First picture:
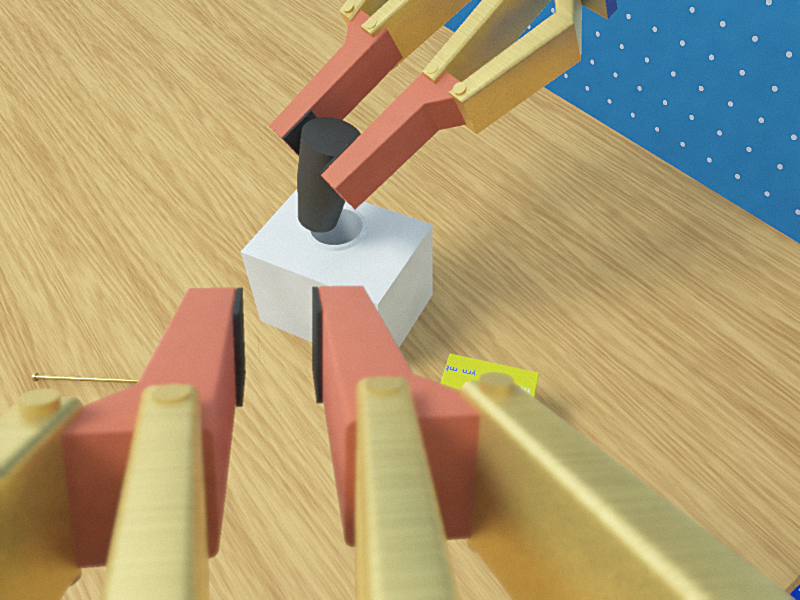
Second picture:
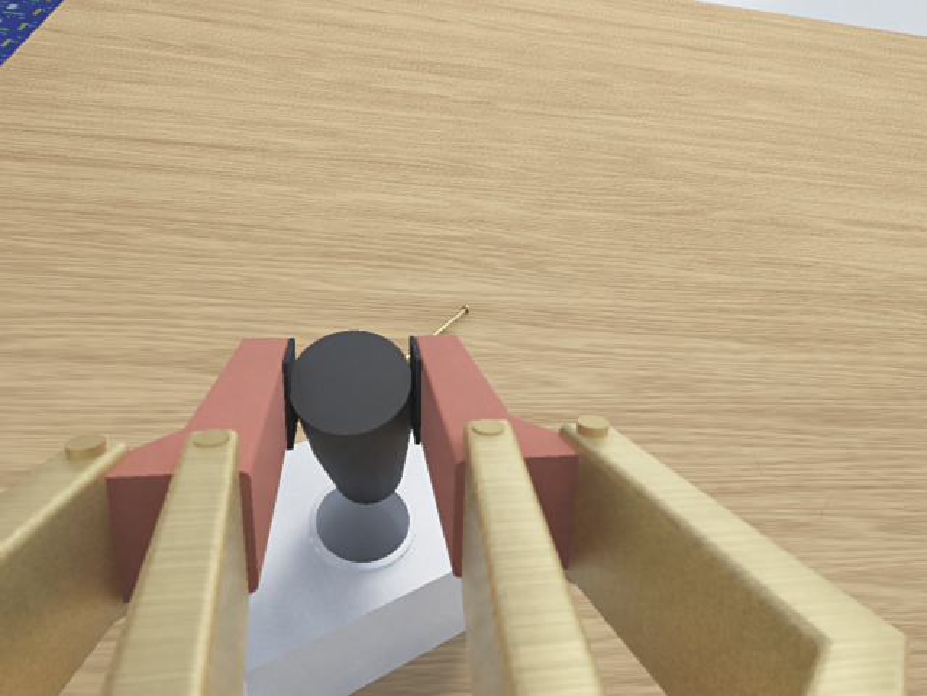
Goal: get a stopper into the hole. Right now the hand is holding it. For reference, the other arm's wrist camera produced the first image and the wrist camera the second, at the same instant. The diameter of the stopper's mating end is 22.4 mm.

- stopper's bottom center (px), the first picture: (317, 218)
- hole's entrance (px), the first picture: (336, 226)
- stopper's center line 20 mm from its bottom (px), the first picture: (324, 183)
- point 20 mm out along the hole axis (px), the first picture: (331, 191)
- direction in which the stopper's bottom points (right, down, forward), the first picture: [-0.21, 0.63, 0.74]
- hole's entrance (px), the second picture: (363, 519)
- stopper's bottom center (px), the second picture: (368, 471)
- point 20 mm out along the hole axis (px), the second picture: (368, 472)
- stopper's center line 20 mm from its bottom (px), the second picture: (361, 434)
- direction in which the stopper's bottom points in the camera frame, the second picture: [-0.04, 0.56, 0.83]
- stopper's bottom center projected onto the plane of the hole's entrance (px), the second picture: (366, 492)
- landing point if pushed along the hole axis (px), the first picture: (320, 233)
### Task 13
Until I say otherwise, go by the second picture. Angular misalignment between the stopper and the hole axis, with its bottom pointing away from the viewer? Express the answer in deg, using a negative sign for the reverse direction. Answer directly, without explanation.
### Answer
12
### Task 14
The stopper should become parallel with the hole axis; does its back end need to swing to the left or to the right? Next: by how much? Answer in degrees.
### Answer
7° right
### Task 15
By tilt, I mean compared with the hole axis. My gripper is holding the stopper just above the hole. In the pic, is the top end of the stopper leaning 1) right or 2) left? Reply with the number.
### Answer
2
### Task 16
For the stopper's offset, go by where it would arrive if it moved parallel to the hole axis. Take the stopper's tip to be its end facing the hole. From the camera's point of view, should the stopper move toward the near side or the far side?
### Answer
Toward the near side.
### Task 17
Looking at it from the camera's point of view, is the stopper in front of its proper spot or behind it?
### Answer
behind
